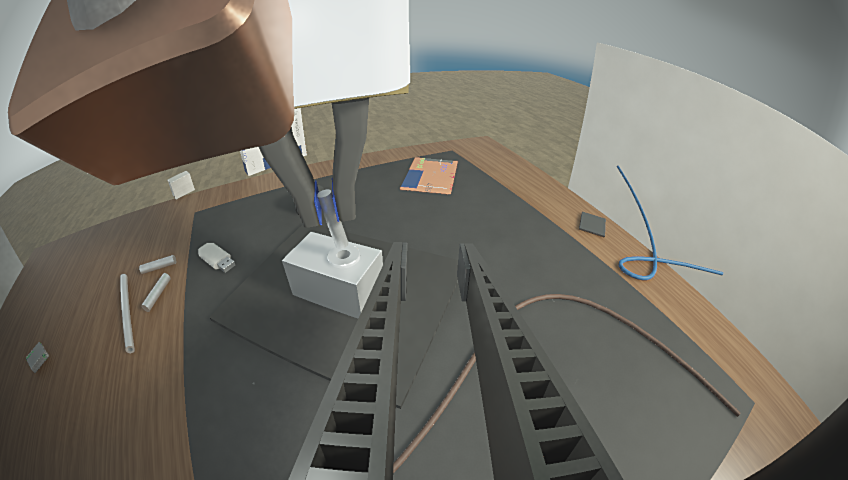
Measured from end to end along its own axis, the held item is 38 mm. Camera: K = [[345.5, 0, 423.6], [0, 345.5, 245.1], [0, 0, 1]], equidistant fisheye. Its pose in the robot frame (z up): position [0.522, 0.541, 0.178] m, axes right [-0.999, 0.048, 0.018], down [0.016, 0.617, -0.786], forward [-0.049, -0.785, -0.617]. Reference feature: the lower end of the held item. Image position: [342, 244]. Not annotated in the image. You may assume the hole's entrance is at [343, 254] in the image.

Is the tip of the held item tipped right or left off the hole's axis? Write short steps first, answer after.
Tip at [342, 244]
30 mm back along its center line: [327, 205]
If it were straight, that would be at [335, 203]
The difference has a component of 8.1 px left
At about 1.71 px/mm, that's 8.1 / 1.71 = 4.7 mm
Its upper end leans asin(4.7 / 30) = 9° that way, so its tip points right
Answer: right

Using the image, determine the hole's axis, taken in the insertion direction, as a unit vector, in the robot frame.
[0.00, 0.00, -1.00]

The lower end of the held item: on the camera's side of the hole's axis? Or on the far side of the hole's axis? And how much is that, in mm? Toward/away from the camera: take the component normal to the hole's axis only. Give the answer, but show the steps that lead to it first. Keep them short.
Tip at [342, 244], hole at [343, 254]
Gap along the axis ≈ 7.0 mm
Pushed straight in, it lands at [343, 253]
Its miss has a component of 1.0 px away from the camera
Scale that way ≈ 0.97 px/mm
Offset = 1.0 / 0.97 = 1.0 mm
Answer: far side, 1.0 mm

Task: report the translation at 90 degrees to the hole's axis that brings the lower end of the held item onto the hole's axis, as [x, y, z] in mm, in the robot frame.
[-0.1, 1.1, 0.0]

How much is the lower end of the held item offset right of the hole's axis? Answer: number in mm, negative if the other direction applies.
+0.2

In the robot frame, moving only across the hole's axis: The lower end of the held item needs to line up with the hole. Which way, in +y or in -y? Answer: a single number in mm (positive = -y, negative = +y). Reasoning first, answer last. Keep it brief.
Move right ≈ -0.2 mm, along [-0.97, -0.23, 0.00]
Move away from the camera ≈ -1.0 mm, along [0.23, -0.97, 0.00]
y: -0.2 × -0.23 + -1.0 × -0.97 = 1.0 mm
Answer: -1.0

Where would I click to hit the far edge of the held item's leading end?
[341, 240]

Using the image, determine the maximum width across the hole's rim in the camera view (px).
14 px

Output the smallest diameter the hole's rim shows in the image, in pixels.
9 px

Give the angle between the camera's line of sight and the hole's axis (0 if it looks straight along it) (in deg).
51 deg

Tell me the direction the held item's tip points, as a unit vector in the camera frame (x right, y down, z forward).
[0.14, 0.76, 0.63]

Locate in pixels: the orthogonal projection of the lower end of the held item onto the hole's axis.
[341, 245]

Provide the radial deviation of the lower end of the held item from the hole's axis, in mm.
1.1 mm
